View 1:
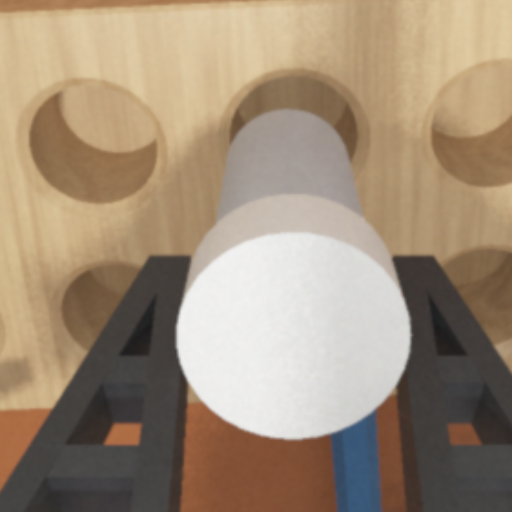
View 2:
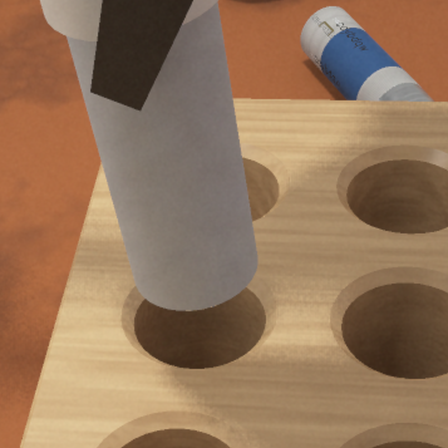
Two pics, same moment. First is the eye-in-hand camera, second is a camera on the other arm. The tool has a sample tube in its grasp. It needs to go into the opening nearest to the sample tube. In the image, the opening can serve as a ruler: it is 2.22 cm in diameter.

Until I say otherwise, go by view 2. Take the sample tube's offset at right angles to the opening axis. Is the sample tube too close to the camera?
Yes.
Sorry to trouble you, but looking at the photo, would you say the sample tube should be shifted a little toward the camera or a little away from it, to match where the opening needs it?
away
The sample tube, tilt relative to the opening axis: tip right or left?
right
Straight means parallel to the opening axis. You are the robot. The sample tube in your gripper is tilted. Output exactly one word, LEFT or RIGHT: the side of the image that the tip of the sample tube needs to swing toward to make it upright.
LEFT
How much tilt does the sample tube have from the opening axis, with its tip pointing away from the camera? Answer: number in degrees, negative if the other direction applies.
-1
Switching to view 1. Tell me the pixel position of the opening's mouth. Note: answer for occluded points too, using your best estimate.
[293, 142]
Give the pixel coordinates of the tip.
[287, 167]
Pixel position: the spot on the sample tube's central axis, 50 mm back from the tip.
[292, 303]
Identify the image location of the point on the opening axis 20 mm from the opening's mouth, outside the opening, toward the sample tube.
[296, 191]
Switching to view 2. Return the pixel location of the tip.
[196, 271]
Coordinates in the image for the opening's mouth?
[199, 312]
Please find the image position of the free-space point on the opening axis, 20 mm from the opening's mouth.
[191, 217]
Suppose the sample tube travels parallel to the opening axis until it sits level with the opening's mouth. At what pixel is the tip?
[200, 317]
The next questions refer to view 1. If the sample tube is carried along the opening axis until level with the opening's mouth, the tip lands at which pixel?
[286, 144]
